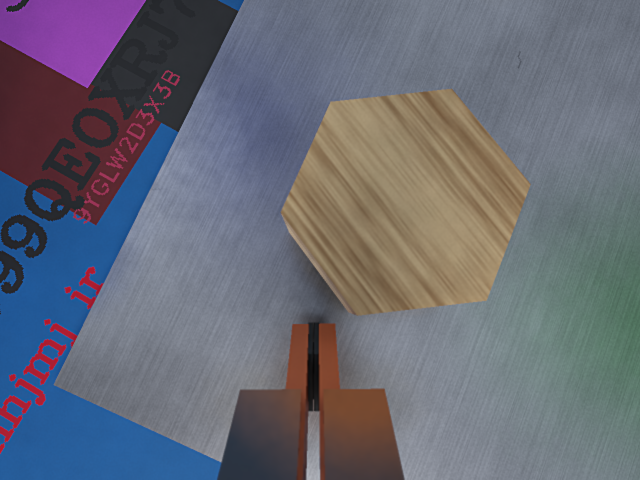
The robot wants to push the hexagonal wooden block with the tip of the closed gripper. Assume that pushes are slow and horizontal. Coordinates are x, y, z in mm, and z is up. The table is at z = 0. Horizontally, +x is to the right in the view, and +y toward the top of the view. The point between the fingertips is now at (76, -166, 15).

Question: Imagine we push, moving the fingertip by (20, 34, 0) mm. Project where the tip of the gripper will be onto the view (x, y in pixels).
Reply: (369, 254)

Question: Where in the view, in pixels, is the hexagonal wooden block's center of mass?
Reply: (395, 211)

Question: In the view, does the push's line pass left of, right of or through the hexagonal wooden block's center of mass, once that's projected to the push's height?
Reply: Through it

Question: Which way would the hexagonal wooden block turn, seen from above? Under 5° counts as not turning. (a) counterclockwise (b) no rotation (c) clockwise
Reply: b
